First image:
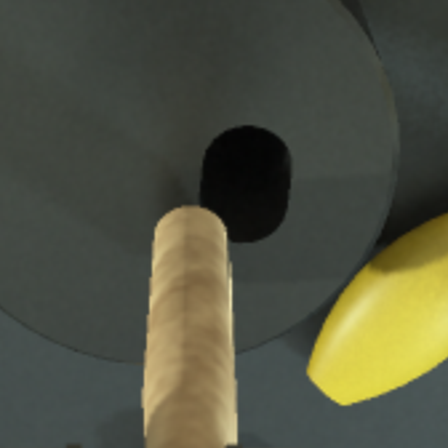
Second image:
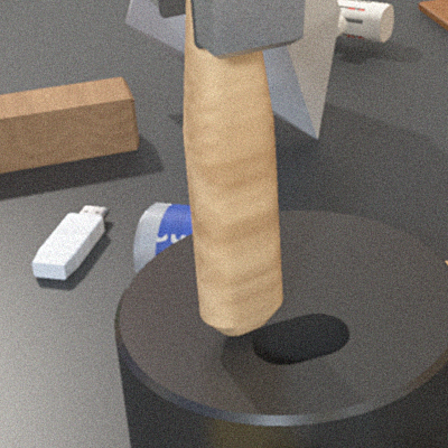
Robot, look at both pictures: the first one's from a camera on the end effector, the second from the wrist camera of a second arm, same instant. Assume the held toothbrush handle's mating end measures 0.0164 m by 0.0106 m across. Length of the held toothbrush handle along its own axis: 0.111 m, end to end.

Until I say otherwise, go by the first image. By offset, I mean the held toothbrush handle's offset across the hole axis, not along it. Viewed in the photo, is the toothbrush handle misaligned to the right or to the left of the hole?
Left

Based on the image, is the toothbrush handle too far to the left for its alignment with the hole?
Yes

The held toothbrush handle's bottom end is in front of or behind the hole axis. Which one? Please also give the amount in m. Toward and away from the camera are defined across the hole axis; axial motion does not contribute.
behind, 0.008 m

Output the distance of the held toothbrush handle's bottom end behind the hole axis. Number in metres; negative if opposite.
0.008

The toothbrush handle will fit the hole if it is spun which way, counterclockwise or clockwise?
clockwise

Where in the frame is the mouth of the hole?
[245, 185]

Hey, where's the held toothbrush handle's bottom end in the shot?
[192, 244]

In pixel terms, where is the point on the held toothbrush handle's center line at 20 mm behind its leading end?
[191, 315]

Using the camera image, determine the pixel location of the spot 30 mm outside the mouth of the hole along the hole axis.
[252, 288]

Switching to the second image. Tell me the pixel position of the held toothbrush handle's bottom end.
[243, 322]

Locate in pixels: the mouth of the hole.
[301, 338]

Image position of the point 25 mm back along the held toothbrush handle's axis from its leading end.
[235, 210]

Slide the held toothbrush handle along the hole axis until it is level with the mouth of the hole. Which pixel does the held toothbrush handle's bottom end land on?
[243, 330]

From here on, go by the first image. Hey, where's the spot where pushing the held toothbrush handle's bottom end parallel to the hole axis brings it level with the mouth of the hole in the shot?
[193, 237]

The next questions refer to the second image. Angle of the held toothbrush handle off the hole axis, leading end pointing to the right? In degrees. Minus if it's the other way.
0
